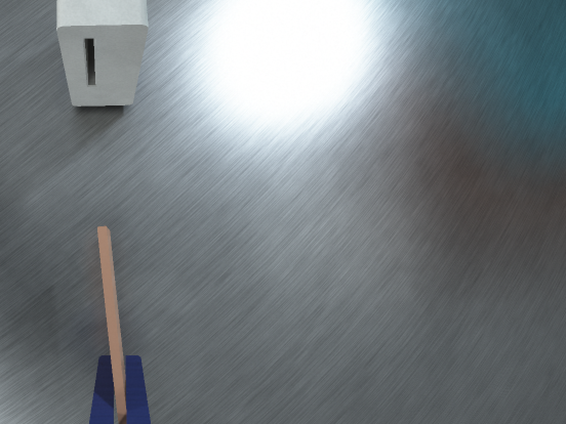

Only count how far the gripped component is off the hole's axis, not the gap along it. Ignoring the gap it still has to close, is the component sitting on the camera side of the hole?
Yes

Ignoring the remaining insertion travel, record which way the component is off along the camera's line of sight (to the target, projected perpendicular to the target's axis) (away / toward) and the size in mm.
Toward, 7.0 mm

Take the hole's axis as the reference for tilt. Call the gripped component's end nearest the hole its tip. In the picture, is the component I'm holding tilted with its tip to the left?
Yes

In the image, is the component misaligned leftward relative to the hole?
No

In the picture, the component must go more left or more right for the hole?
More left
